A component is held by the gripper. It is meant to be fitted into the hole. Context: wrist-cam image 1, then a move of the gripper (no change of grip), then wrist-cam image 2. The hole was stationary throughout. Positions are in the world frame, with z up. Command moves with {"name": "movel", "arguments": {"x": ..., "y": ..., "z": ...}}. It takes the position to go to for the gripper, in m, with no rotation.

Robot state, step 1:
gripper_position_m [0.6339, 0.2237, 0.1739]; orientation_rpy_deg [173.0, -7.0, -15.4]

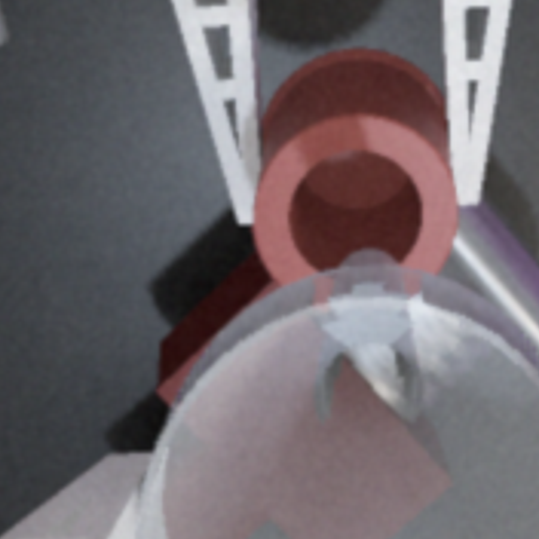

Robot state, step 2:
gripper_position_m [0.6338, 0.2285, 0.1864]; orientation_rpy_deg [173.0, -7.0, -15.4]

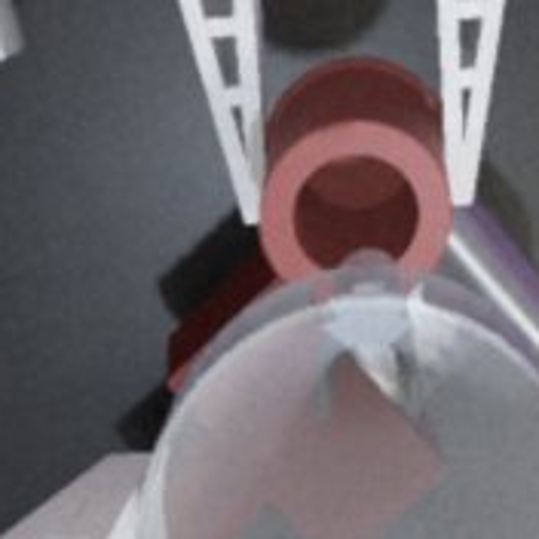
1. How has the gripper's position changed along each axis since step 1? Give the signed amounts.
[-0.0001, 0.0048, 0.0125]
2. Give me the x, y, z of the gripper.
[0.6338, 0.2285, 0.1864]
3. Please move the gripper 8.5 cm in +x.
{"name": "movel", "arguments": {"x": 0.7188, "y": 0.2285, "z": 0.1864}}
